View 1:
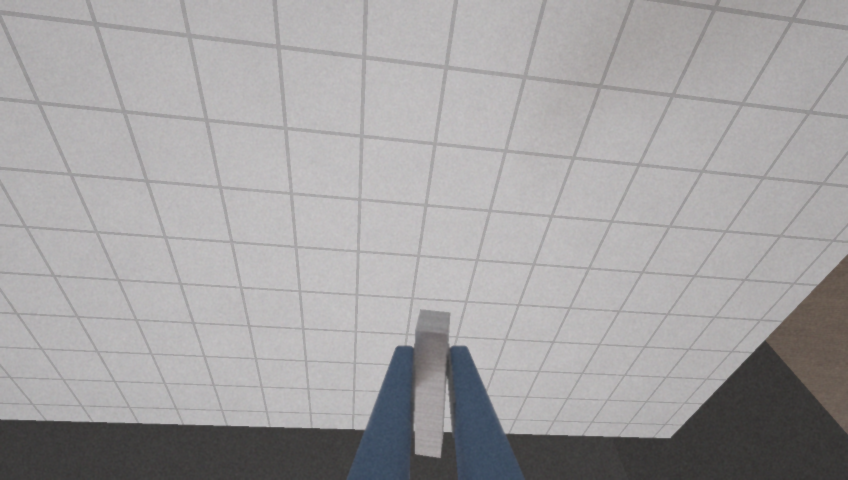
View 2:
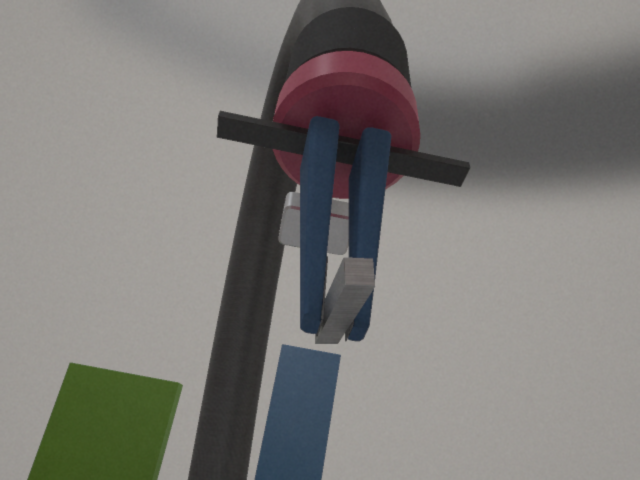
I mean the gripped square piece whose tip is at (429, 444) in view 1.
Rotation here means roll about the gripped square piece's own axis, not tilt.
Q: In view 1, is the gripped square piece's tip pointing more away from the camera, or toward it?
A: Away
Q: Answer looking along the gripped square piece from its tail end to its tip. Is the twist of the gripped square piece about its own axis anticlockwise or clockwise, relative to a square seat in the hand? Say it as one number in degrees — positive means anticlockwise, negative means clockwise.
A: -8
